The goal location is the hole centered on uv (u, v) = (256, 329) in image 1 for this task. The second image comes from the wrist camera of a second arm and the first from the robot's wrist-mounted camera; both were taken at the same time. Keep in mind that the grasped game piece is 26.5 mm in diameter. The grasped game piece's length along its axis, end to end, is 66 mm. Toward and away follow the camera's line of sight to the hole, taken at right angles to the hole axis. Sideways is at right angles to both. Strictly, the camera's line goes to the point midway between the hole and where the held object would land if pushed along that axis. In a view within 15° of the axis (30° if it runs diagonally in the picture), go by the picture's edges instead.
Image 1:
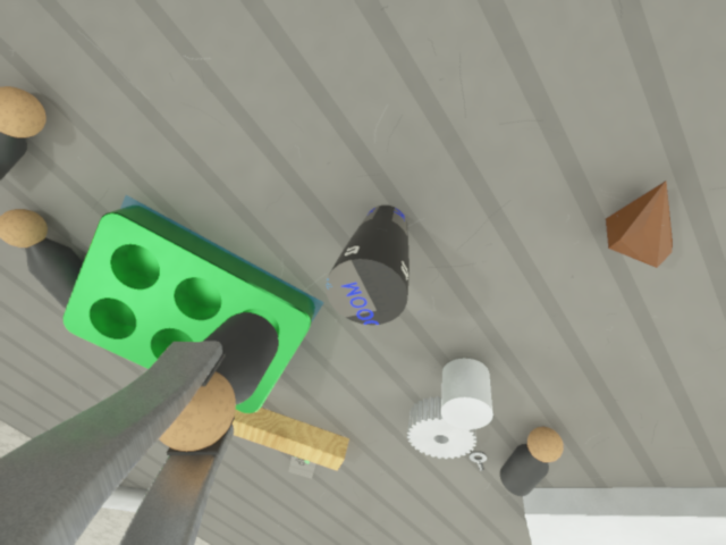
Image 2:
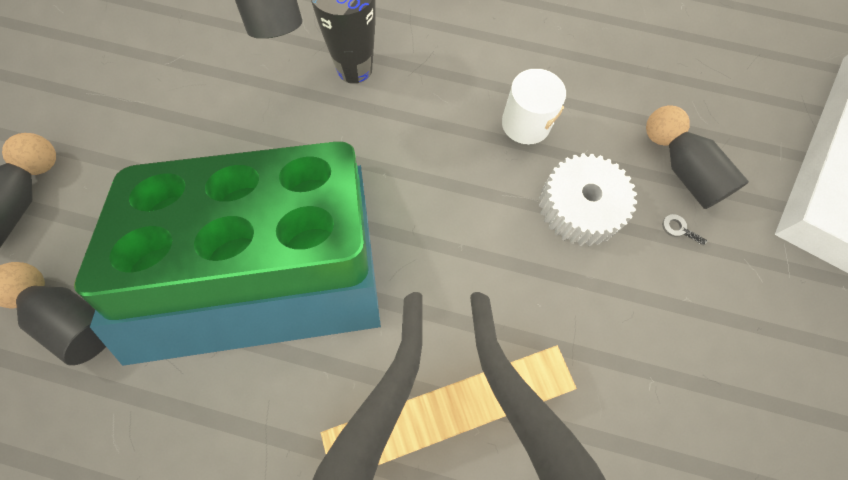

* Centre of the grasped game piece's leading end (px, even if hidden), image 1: (248, 340)
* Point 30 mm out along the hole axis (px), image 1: (241, 355)
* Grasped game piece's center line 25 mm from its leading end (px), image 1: (228, 366)
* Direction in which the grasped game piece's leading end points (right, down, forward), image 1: [0.00, -0.22, 0.98]
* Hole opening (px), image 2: (305, 173)
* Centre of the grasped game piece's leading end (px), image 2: (275, 27)
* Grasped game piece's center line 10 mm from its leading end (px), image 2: (267, 5)
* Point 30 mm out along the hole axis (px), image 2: (291, 127)
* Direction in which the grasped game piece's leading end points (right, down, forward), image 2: [0.11, 0.70, 0.71]
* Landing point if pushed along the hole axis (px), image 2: (304, 135)
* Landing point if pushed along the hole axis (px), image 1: (280, 286)
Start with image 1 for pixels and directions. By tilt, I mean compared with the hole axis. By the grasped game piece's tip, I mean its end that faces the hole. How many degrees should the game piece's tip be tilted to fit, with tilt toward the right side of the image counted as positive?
-4.2°
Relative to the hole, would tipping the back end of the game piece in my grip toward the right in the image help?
Yes
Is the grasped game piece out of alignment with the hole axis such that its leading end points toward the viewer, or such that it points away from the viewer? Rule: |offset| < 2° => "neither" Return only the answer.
Away
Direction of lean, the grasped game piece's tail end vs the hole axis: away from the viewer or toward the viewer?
Toward
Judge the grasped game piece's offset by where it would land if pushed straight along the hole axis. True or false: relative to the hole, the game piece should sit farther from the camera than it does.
True
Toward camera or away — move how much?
32 mm away from the camera.
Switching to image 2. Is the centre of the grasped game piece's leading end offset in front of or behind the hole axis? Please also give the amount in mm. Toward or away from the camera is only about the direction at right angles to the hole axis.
32 mm behind
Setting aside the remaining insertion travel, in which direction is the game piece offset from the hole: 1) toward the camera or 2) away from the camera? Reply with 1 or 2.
2
